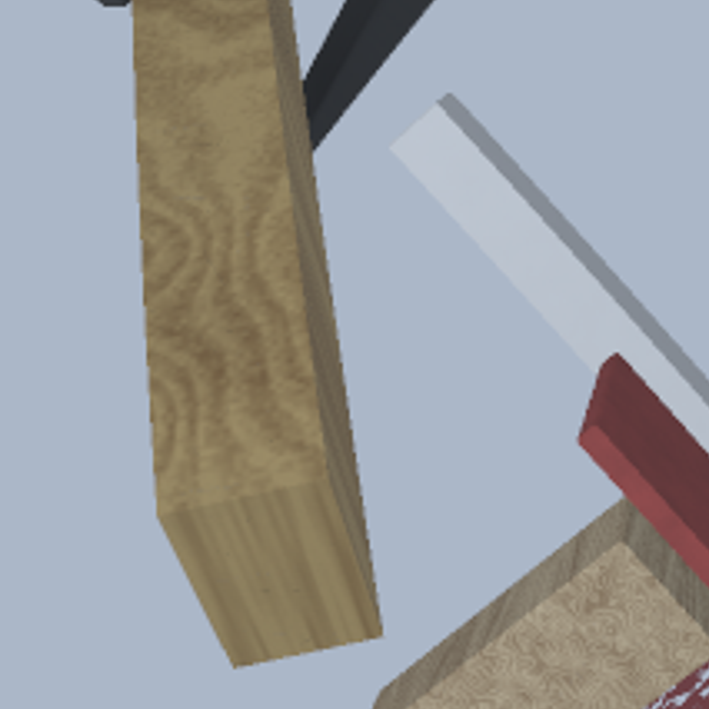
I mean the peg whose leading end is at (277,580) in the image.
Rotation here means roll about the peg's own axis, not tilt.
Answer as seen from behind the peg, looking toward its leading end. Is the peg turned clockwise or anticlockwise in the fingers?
anticlockwise
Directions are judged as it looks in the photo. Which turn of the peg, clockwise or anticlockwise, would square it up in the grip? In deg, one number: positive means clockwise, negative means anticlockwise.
-26.8
